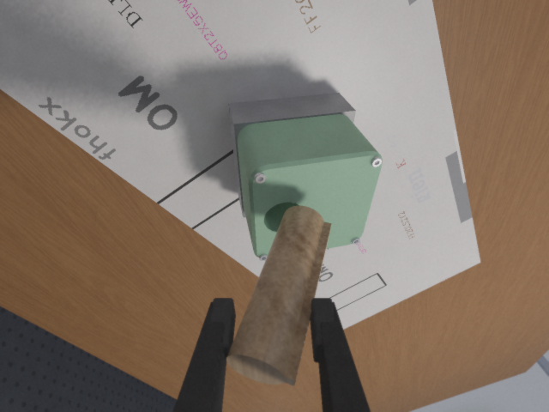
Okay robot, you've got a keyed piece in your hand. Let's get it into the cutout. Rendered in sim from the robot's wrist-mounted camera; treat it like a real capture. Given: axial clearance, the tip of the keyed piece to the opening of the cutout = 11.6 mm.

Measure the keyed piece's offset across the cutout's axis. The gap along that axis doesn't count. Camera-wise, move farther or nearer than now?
Farther
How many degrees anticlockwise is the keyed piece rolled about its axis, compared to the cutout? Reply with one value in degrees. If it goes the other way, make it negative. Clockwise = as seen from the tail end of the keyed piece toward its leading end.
0
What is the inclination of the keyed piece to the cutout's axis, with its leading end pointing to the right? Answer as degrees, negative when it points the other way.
28
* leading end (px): [303, 221]
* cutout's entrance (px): [284, 218]
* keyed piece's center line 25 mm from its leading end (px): [291, 259]
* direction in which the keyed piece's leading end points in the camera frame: [0.29, -0.65, 0.70]
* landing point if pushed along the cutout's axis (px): [297, 206]
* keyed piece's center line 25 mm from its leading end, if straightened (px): [319, 260]
